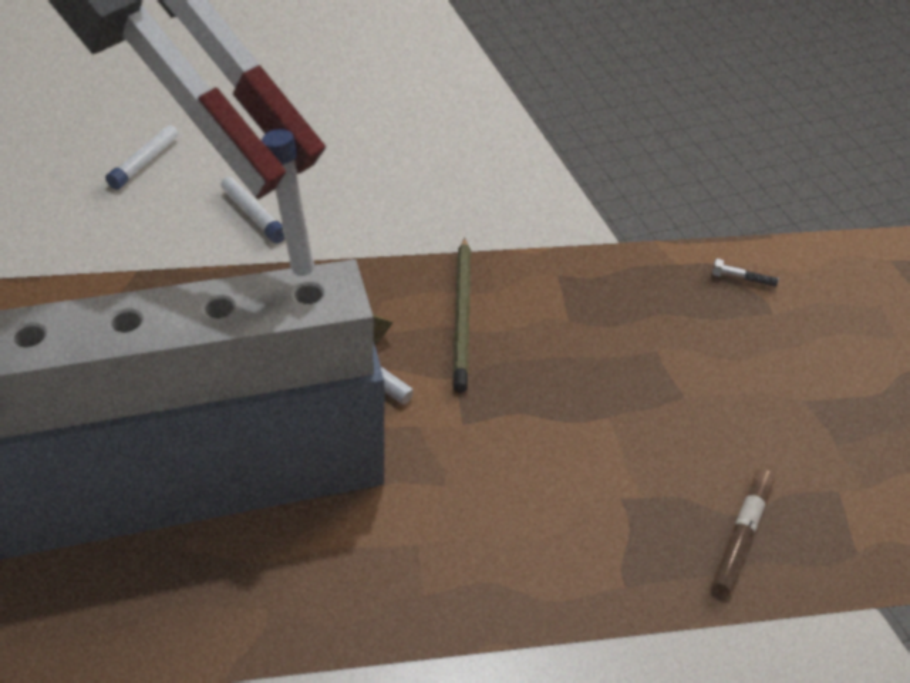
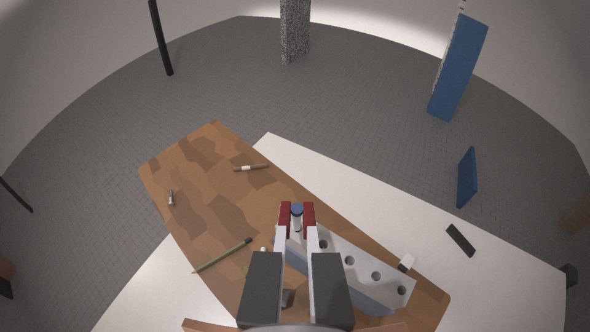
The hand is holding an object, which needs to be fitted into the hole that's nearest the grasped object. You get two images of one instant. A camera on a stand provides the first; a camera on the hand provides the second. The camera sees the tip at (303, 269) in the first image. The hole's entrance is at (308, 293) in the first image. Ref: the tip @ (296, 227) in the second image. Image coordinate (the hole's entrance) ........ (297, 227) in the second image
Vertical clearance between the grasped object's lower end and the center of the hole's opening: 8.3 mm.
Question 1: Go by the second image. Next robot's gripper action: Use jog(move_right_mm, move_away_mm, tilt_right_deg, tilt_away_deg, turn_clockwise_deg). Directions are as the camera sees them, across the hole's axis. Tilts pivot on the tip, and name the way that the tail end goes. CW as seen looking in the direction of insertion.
jog(1.9, 4.1, 0, 8, 0)
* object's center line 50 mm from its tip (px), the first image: (280, 156)
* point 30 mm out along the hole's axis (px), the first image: (303, 233)
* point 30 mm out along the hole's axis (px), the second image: (298, 214)
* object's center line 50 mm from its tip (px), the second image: (296, 211)
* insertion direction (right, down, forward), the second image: [-0.01, 0.65, 0.76]
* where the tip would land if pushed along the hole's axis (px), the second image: (296, 230)
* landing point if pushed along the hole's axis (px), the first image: (304, 285)

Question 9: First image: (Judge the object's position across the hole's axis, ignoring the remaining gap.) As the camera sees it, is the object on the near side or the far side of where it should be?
the far side

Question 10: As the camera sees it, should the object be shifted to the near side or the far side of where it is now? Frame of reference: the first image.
the near side
